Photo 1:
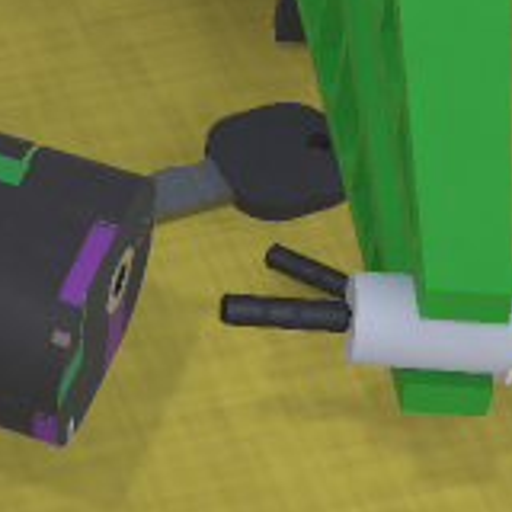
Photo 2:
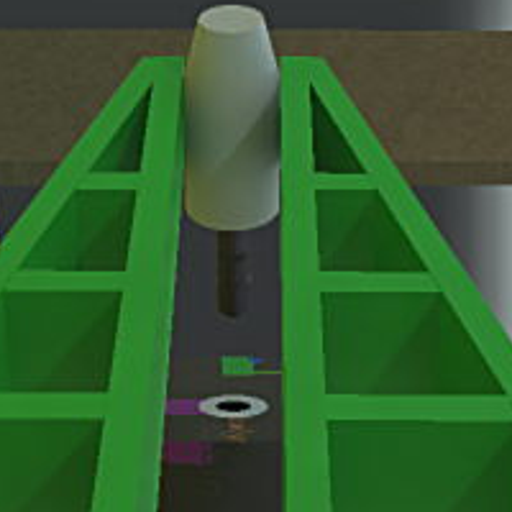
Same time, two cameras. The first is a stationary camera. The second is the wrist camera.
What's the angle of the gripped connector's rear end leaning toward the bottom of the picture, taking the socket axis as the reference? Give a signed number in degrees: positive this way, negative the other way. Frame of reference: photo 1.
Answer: -14

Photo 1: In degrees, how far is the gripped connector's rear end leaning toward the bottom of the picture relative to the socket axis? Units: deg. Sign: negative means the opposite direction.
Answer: -14

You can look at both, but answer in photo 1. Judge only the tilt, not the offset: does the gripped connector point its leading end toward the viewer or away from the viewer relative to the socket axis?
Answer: Toward

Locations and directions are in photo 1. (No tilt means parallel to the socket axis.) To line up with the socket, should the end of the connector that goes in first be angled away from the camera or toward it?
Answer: away

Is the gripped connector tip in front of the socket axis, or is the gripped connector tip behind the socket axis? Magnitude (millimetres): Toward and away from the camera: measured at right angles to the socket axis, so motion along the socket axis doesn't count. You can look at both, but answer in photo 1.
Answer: 0 mm
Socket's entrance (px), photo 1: [119, 280]
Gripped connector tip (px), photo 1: [220, 308]
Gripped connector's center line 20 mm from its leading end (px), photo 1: [405, 321]
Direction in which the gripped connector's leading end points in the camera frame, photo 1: [-0.99, -0.06, 0.09]
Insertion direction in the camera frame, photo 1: [-0.90, -0.27, 0.34]
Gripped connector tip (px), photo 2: [233, 311]
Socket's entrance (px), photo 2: [233, 406]
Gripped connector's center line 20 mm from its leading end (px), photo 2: [232, 158]
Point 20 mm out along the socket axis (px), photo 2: [233, 237]
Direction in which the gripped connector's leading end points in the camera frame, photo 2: [0.01, 0.86, 0.51]
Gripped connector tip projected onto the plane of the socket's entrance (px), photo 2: [233, 408]
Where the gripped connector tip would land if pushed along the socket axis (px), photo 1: [121, 277]

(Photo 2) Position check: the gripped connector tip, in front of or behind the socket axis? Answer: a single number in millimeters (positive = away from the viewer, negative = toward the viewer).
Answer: -1
